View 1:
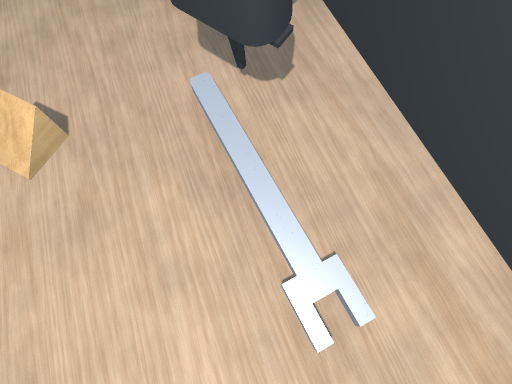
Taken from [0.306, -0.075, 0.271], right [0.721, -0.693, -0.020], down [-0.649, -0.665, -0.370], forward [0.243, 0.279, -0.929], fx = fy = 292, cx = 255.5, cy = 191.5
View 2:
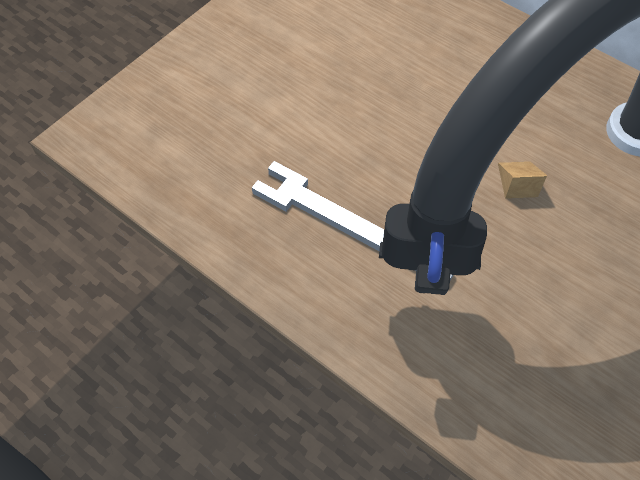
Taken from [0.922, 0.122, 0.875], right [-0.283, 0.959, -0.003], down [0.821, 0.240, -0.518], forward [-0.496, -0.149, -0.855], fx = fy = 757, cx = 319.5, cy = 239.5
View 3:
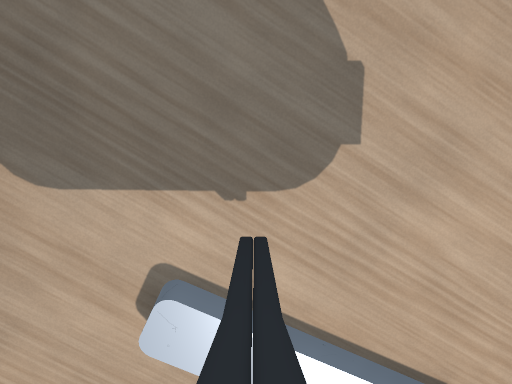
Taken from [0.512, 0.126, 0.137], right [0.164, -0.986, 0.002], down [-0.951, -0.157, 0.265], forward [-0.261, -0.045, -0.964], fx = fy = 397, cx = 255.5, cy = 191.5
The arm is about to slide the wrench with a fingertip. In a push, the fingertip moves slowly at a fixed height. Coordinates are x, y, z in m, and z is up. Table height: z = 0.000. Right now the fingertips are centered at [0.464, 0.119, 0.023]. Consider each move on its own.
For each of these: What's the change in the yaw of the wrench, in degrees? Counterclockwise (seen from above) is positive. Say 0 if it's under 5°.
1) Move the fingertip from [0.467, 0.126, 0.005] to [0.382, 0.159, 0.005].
16
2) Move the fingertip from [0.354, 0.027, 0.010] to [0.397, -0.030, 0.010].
0
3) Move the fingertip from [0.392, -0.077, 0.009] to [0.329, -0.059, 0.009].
-18
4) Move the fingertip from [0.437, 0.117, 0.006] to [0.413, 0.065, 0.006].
0
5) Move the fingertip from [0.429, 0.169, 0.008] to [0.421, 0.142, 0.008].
0
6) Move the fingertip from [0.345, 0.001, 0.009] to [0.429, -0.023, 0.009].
22
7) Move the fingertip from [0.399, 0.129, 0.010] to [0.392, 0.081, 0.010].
0
